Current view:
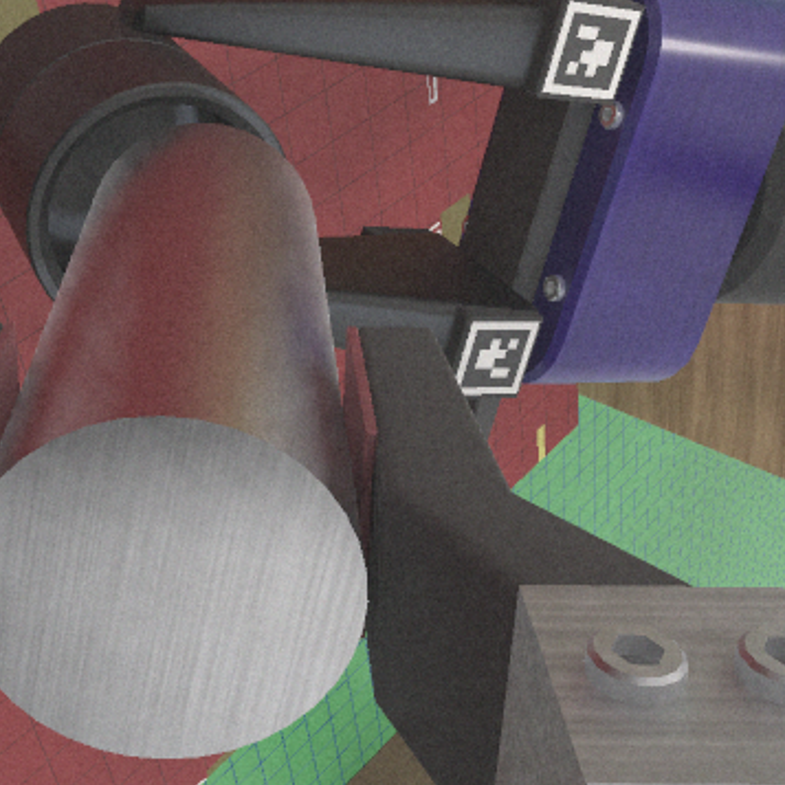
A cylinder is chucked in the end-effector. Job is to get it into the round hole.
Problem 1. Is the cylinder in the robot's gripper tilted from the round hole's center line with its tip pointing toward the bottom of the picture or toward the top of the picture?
down
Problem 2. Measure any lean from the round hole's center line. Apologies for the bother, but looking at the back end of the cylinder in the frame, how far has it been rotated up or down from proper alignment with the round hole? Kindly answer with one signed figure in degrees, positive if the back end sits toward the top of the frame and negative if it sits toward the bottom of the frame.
+6°
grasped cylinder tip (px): (203, 233)
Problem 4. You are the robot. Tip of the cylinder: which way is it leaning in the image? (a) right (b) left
a
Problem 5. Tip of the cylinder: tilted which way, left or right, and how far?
21° to the right
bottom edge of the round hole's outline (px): (169, 320)
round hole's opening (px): (165, 219)
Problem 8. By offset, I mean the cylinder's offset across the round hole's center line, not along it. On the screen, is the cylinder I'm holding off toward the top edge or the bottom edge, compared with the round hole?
top
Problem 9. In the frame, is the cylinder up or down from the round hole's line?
It's up from the line in the frame.
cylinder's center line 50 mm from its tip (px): (185, 395)
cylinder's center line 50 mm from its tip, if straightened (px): (357, 419)
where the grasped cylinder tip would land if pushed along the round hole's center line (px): (184, 211)
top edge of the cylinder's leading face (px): (200, 122)
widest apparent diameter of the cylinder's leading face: 226 px
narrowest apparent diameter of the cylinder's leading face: 213 px
